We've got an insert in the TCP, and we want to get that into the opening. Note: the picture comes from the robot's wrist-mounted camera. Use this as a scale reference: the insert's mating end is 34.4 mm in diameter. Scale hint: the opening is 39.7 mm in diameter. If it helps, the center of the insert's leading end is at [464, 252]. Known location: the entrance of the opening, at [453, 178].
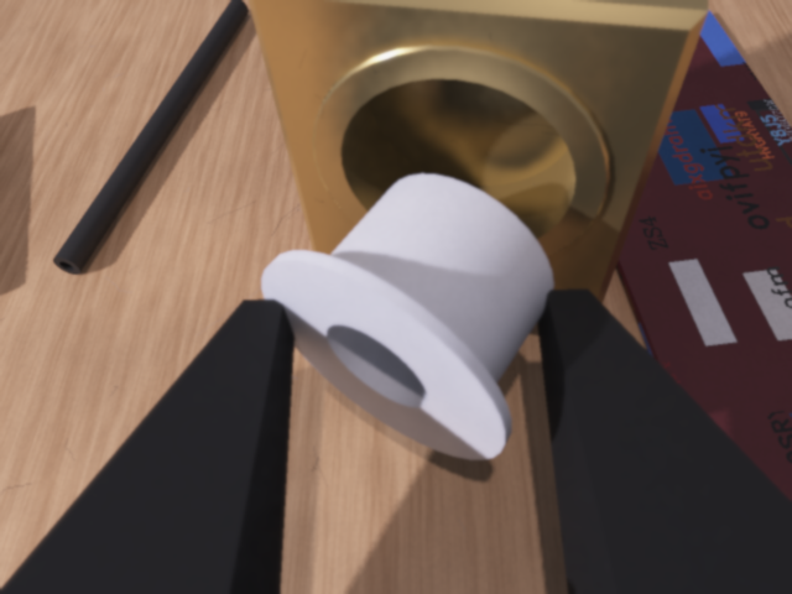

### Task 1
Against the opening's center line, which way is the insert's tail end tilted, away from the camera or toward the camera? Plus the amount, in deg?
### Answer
4 degrees away
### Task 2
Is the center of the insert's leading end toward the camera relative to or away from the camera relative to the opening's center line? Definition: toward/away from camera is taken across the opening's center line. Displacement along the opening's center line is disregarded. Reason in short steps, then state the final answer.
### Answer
Leading end at [464, 252], opening at [453, 178]
Gap along the axis ≈ 6.3 mm
Pushed straight in, it lands at [470, 225]
Its miss has a component of 42.1 px away from the camera
Scale that way ≈ 3.9 px/mm
Offset = 42.1 / 3.9 = 10.8 mm
So: Away
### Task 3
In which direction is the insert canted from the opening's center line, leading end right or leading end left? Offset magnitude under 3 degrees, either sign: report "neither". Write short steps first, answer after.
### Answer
Leading end at [464, 252]
20 mm back along its center line: [401, 334]
If it were straight, that would be at [442, 347]
The difference has a component of 43.4 px left
At about 6.18 px/mm, that's 43.4 / 6.18 = 7.0 mm
Its tail end leans asin(7.0 / 20) = 20° that way, so its leading end points right
So: Right
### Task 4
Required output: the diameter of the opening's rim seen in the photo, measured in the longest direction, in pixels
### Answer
237
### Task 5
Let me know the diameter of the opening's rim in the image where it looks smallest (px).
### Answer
170
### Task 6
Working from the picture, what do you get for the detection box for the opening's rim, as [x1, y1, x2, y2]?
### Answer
[341, 78, 575, 253]
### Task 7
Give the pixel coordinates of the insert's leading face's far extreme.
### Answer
[453, 300]
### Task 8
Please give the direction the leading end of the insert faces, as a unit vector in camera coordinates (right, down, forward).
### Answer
[0.56, -0.70, 0.43]
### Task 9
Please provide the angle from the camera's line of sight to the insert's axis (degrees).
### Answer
57
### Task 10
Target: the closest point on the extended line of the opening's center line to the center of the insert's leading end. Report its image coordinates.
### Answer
[446, 205]
